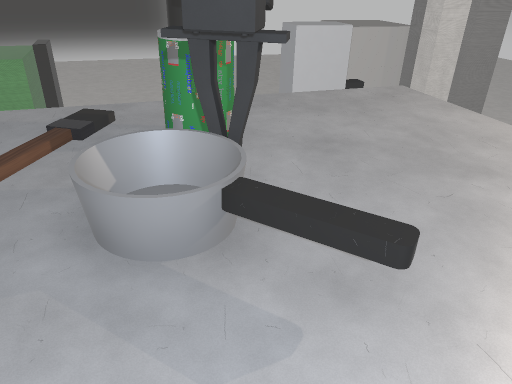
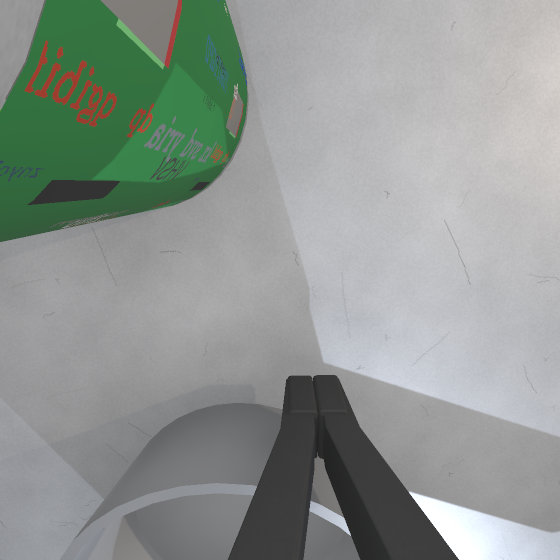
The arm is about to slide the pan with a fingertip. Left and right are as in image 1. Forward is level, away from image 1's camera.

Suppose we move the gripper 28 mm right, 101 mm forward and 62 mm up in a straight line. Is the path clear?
Yes
